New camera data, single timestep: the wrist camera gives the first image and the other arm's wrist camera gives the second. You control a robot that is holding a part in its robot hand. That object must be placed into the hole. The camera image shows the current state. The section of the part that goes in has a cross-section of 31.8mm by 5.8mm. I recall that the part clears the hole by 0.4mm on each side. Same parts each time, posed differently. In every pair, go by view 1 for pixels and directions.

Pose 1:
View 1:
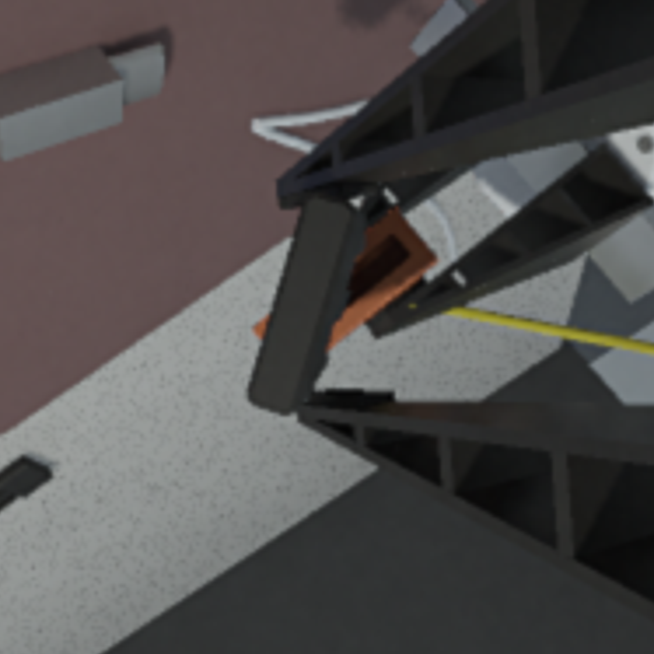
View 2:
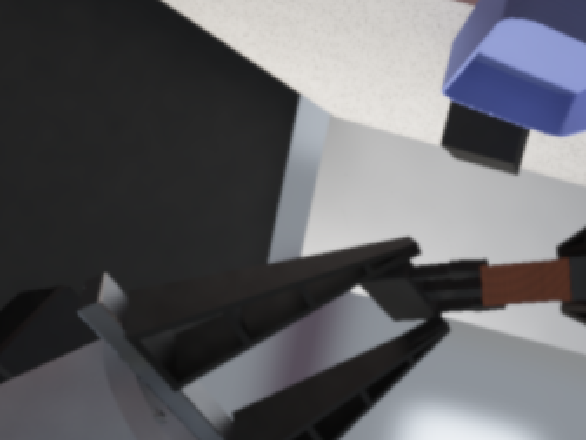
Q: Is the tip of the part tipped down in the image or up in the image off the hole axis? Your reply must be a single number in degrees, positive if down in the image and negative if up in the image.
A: 0
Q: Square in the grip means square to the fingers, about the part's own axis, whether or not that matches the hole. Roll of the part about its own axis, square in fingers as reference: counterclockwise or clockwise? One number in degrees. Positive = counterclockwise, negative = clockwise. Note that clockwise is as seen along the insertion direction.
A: -22
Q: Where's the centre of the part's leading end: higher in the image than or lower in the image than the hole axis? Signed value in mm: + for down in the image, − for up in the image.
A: 2
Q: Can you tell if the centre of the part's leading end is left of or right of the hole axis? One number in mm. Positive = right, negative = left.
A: -2
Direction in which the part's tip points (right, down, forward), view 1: [0.24, -0.09, 0.97]

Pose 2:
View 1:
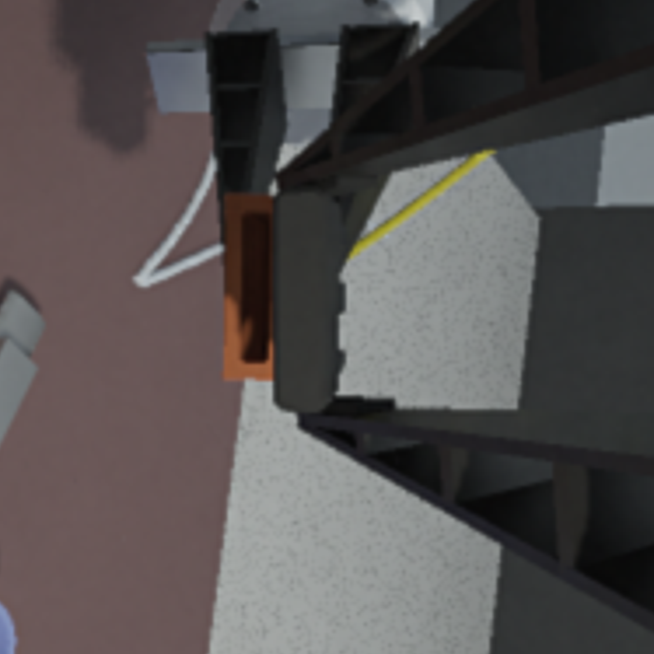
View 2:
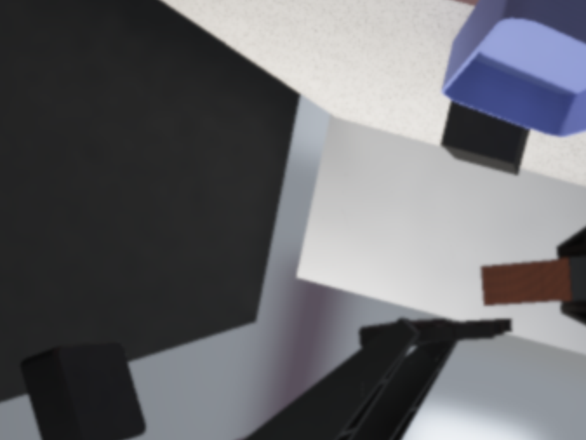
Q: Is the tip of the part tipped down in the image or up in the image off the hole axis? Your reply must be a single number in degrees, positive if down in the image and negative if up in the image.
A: 0
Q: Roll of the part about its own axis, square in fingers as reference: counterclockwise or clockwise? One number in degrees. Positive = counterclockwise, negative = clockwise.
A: -5
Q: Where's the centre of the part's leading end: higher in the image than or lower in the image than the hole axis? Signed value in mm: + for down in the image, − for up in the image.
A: 2
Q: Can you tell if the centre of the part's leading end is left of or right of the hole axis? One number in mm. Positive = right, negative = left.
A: 17
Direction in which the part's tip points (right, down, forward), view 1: [0.24, -0.09, 0.97]
